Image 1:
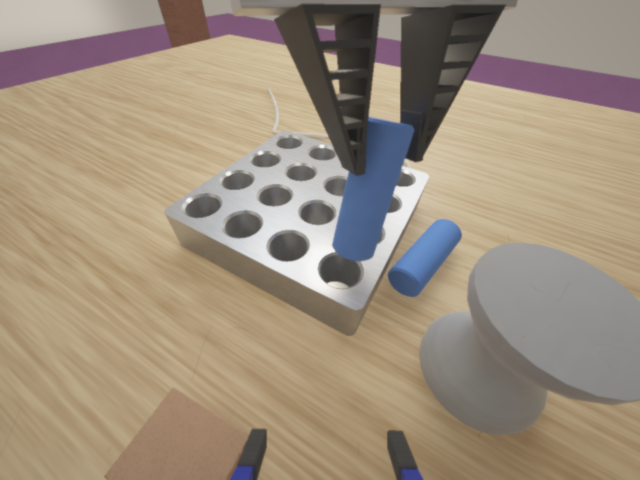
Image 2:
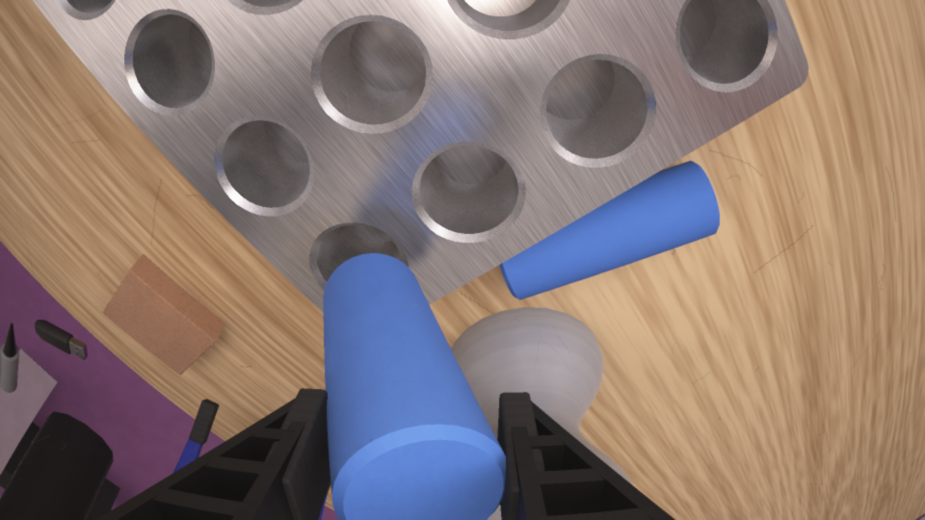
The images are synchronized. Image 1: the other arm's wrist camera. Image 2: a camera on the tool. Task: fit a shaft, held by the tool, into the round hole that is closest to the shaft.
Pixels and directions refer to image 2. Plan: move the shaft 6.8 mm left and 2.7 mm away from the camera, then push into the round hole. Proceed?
No. Swing the shaft's tail end 10.2° left and 19.1° away from the camera, pivoting on its tip. Then make that move, and guide it straight in.
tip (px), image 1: x=352, y=250
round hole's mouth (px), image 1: x=340, y=269
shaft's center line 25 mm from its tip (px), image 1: x=361, y=217
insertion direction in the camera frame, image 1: [-0.03, 0.68, 0.73]
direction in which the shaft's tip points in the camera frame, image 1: [-0.18, 0.87, 0.45]
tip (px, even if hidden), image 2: x=371, y=297
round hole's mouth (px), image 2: x=358, y=266
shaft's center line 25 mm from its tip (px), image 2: x=381, y=337
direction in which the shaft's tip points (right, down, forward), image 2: [-0.26, -0.33, 0.91]
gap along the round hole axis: 16.3 mm
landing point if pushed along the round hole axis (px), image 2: x=380, y=266
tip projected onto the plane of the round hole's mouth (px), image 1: x=349, y=265
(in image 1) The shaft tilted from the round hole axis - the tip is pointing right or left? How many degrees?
4.6° left
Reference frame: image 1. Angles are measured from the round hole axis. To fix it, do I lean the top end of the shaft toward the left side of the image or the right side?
Left side
